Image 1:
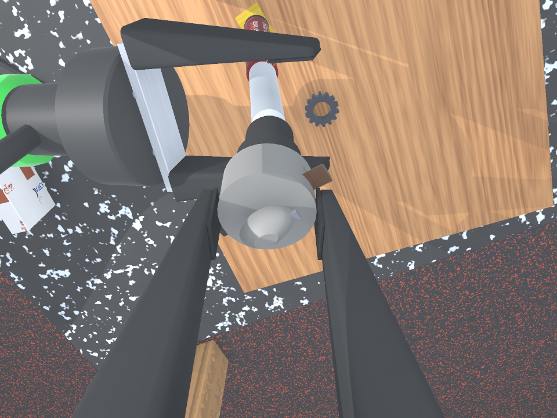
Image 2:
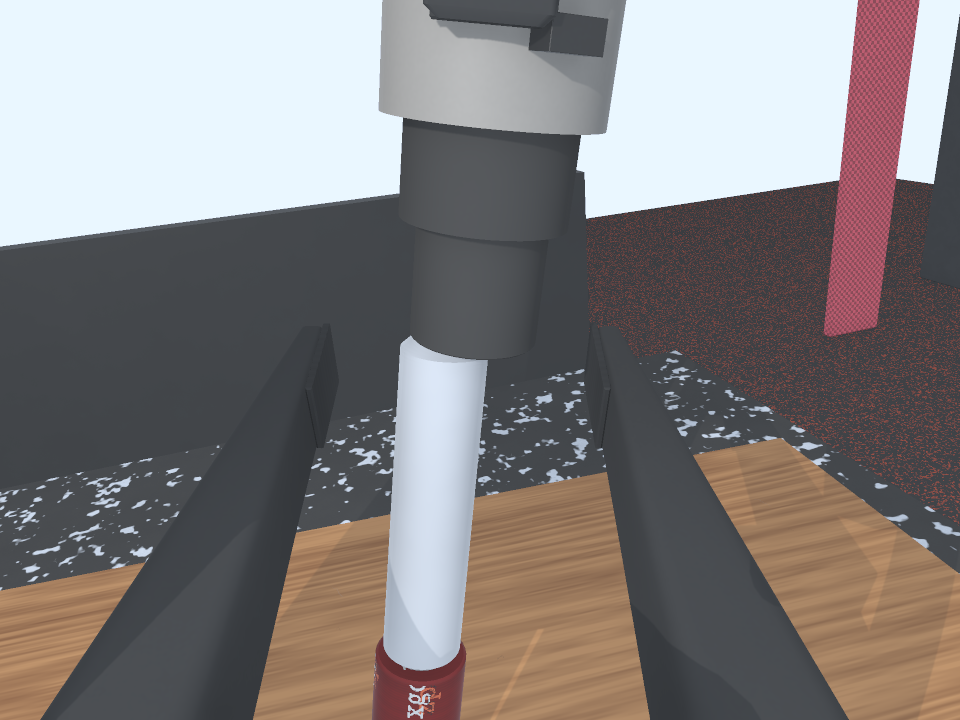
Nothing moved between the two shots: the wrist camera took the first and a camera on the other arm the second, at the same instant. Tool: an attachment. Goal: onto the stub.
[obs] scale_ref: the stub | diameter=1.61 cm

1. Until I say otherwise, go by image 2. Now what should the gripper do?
Swing the attachment's rear end 4° away from the camera, pivoting on its leading end. Shift the attachment 4.9 mm left and 0.6 mm away from the camera. Then slide it straight on.
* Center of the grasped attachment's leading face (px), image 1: [269, 137]
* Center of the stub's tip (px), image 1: [269, 127]
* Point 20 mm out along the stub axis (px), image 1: [271, 148]
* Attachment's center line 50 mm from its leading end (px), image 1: [267, 202]
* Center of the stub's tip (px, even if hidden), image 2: [445, 338]
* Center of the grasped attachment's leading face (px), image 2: [472, 336]
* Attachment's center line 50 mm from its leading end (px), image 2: [500, 32]
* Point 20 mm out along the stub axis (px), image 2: [454, 227]
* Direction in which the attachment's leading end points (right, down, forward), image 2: [-0.09, 0.92, 0.38]
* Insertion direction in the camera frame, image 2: [-0.09, 0.95, 0.31]
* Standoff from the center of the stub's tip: 1.0 mm
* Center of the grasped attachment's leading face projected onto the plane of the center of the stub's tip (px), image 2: [472, 341]
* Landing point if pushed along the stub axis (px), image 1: [269, 136]
